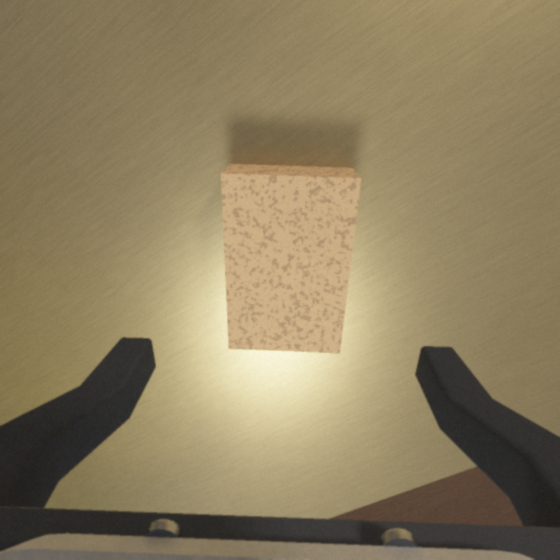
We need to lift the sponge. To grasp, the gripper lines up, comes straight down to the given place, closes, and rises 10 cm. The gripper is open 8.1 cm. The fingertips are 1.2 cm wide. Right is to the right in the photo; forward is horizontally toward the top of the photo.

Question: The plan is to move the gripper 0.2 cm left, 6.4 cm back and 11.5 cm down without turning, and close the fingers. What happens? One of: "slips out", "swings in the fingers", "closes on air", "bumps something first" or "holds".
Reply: holds

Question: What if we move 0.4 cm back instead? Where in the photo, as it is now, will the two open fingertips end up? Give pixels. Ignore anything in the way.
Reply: [155, 365] and [414, 373]

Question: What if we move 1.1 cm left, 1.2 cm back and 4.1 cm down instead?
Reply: [164, 315] and [355, 320]

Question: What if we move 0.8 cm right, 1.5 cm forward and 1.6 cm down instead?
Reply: [186, 286] and [434, 293]

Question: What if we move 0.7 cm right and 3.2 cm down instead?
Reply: [199, 302] and [410, 308]

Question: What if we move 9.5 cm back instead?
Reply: [187, 535] and [380, 543]

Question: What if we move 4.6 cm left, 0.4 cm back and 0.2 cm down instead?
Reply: [17, 358] and [268, 366]
